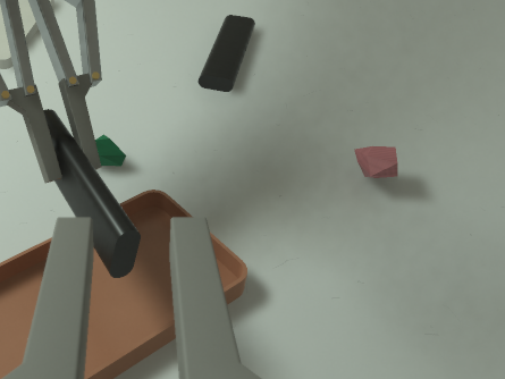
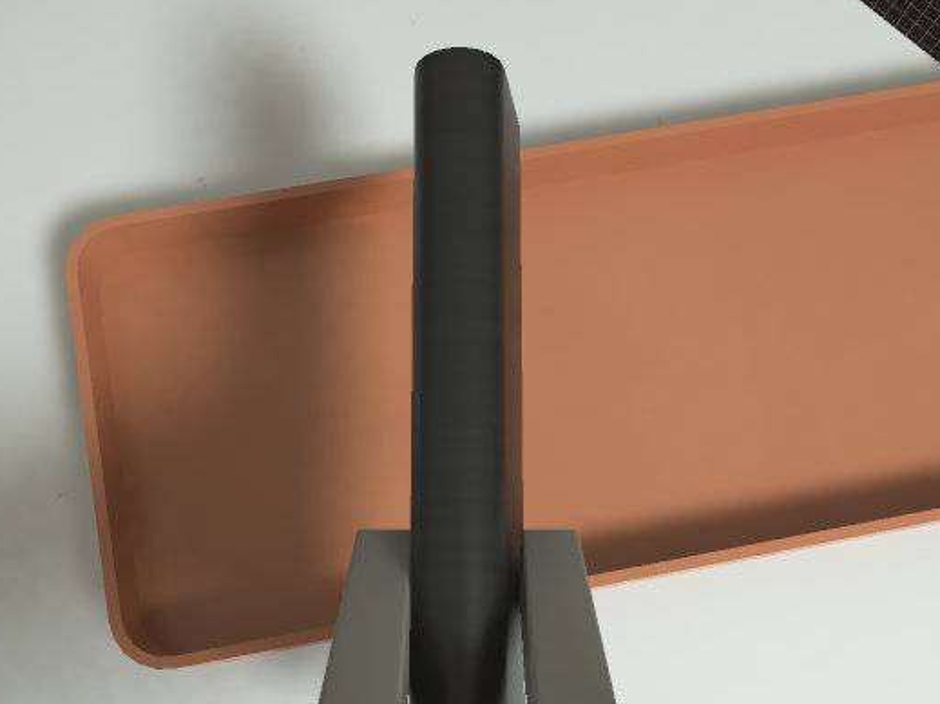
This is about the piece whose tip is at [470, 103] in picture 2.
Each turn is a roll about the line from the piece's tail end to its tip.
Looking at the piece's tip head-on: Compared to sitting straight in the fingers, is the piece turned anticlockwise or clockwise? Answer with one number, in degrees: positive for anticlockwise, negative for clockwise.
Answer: -10

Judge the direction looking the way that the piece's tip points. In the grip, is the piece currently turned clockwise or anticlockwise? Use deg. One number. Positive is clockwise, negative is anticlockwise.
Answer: -10

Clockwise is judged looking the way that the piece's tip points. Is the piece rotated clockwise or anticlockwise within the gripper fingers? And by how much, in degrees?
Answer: anticlockwise, 10°

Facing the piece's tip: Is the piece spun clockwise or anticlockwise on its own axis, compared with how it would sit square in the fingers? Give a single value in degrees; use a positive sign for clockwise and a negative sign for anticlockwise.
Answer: 10
